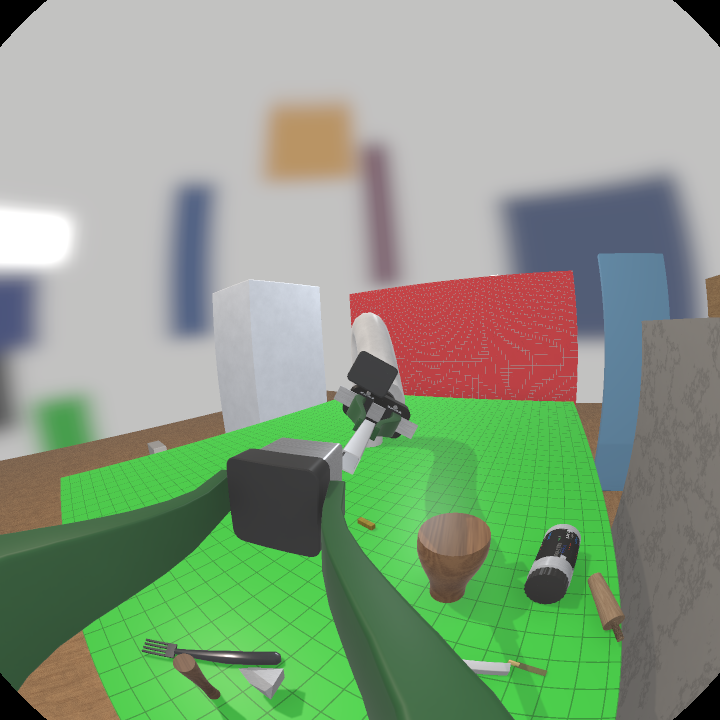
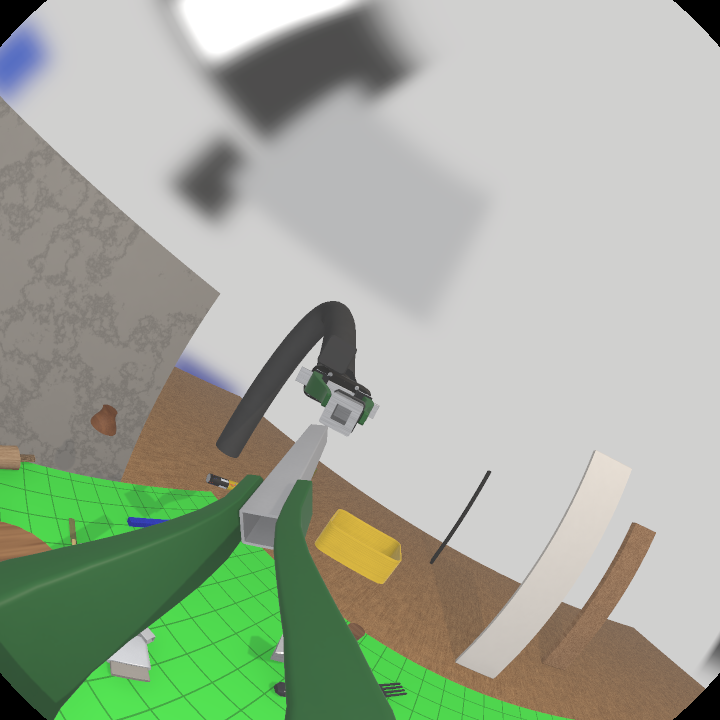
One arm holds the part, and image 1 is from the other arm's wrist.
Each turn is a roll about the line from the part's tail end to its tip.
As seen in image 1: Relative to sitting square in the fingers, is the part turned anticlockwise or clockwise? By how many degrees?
3° anticlockwise

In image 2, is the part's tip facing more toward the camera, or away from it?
away
